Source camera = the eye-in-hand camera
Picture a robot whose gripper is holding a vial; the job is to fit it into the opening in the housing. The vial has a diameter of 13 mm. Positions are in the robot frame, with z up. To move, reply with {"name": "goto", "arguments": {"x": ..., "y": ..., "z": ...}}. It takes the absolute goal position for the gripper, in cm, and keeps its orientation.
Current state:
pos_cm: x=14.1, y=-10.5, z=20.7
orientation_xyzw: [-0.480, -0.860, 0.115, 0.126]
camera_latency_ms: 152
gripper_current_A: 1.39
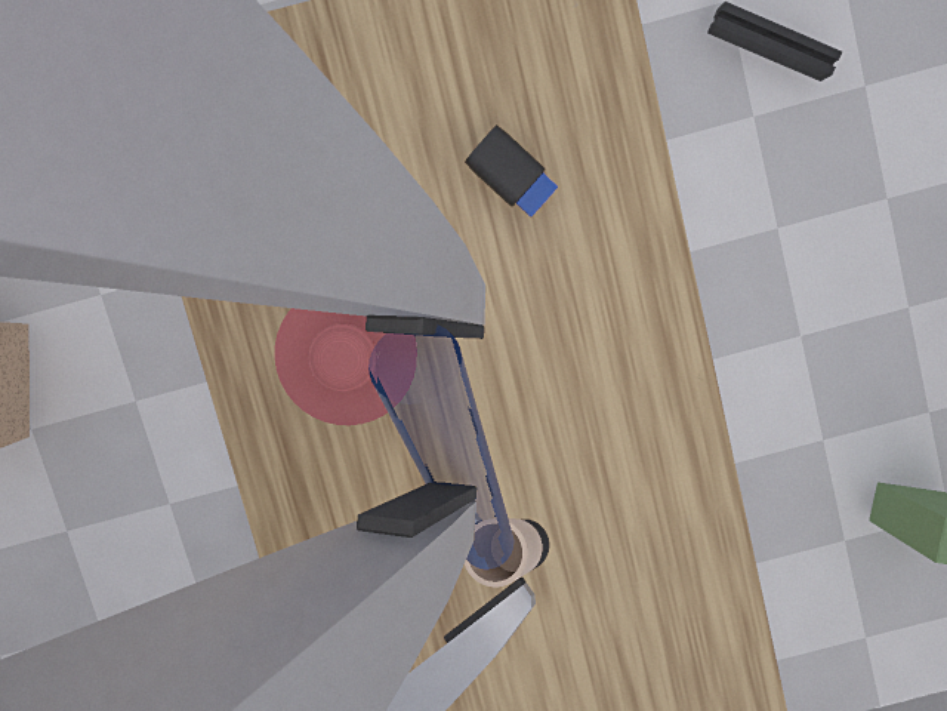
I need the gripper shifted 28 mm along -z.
{"name": "goto", "arguments": {"x": 14.1, "y": -10.5, "z": 17.9}}
